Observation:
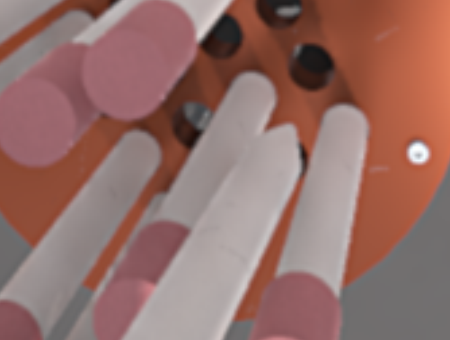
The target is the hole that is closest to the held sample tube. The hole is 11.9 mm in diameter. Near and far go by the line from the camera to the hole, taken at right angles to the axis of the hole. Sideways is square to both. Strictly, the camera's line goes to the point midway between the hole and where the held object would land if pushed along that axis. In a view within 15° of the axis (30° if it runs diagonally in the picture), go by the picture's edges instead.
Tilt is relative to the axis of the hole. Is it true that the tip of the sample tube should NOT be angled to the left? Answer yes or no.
no

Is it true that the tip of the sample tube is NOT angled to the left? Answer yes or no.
yes

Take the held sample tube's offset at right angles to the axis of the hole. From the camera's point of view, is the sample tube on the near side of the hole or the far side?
The far side.

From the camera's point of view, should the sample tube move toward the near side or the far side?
Toward the near side.

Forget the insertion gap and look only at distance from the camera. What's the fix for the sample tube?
Move it toward the camera.
